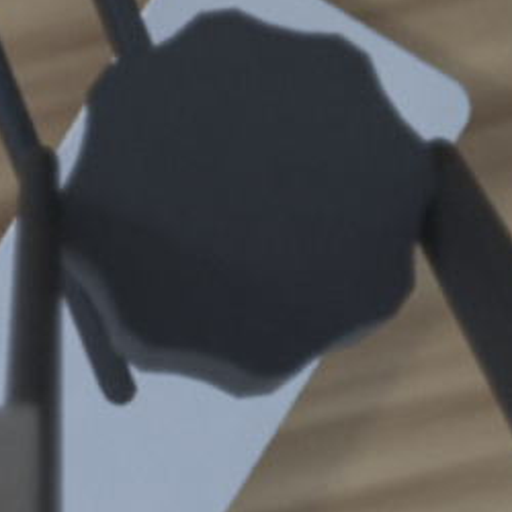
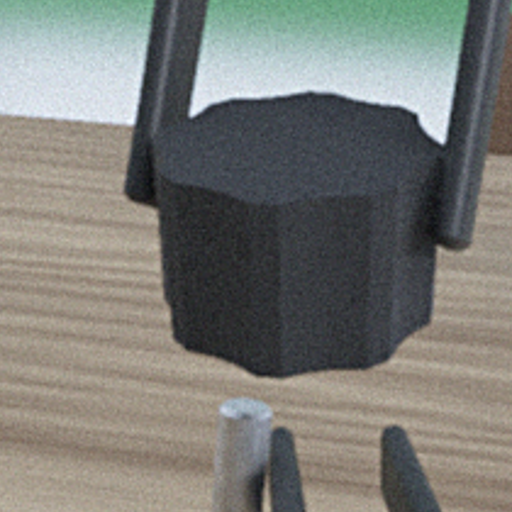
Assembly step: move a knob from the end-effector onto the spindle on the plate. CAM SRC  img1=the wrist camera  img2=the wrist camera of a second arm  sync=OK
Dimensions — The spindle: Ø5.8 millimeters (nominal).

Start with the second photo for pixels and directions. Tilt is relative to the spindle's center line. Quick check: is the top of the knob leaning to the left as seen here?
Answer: Yes.
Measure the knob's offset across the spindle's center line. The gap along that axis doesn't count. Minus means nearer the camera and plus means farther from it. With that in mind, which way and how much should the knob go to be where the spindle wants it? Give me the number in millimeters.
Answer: +5 mm
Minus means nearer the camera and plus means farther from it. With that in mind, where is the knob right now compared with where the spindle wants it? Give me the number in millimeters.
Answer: -5 mm
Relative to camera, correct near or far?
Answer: Far
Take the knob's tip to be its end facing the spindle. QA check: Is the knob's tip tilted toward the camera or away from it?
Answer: The tip is tilted 16.2° away from the camera.
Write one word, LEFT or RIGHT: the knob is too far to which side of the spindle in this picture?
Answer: RIGHT
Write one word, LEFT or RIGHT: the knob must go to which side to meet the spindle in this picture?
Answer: LEFT
